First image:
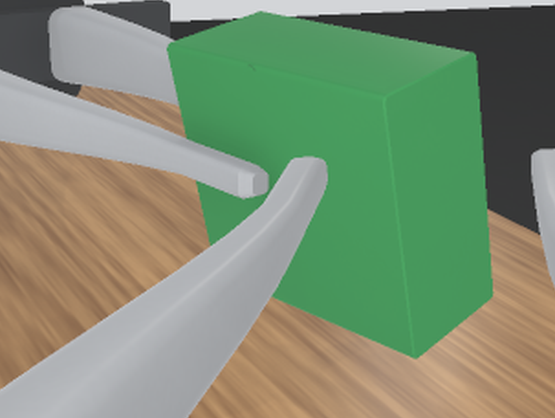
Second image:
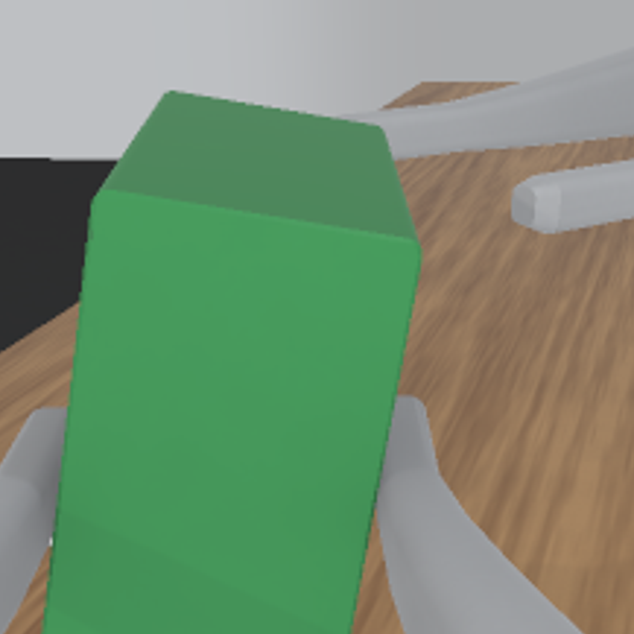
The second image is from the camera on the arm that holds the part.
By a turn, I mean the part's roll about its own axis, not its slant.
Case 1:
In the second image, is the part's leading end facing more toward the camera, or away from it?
away
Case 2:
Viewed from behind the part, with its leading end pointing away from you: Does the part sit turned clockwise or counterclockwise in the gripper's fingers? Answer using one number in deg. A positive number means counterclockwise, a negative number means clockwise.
-11
